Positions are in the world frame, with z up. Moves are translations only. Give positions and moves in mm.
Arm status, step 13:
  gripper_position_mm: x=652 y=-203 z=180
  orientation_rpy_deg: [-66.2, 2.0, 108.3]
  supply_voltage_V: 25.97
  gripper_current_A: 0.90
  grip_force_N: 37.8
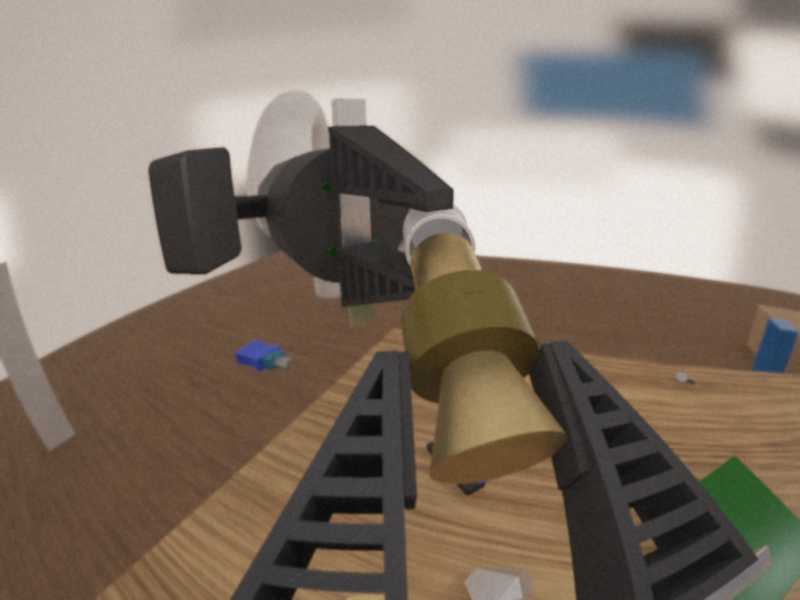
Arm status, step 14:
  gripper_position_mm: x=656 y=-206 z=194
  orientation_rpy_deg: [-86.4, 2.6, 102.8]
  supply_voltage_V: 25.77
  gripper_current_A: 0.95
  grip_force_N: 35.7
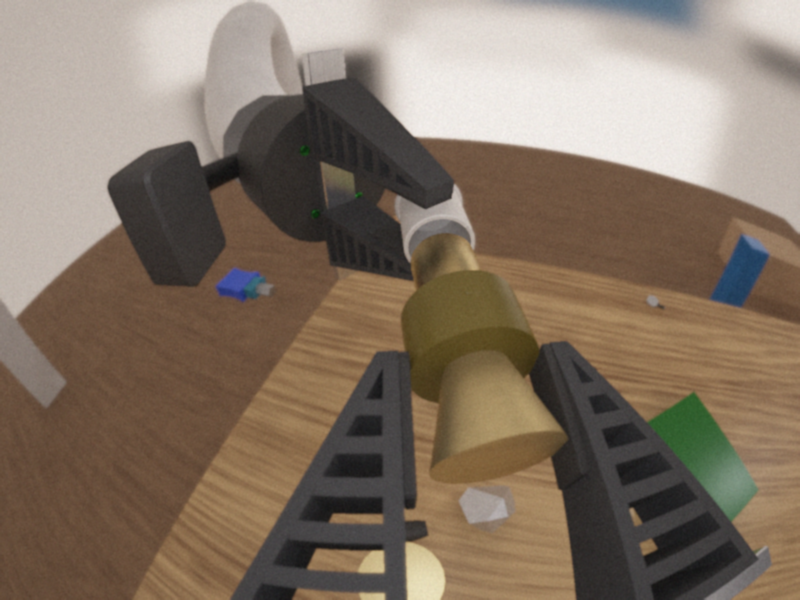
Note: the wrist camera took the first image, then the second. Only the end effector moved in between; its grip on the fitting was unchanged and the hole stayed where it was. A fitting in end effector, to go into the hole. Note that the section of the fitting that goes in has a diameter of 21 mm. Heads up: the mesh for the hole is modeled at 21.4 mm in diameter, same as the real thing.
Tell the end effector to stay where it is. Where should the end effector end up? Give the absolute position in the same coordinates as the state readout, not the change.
x=656 y=-206 z=194
